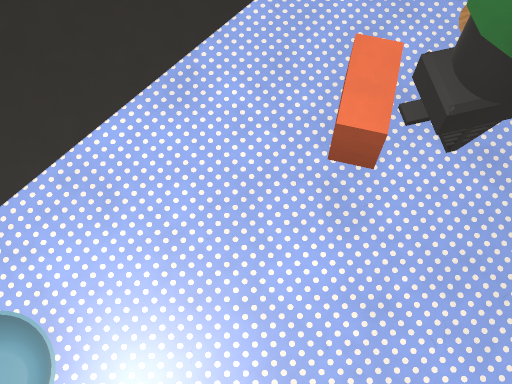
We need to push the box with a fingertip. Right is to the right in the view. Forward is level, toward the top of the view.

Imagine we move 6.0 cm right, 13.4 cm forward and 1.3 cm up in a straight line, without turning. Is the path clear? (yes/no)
yes
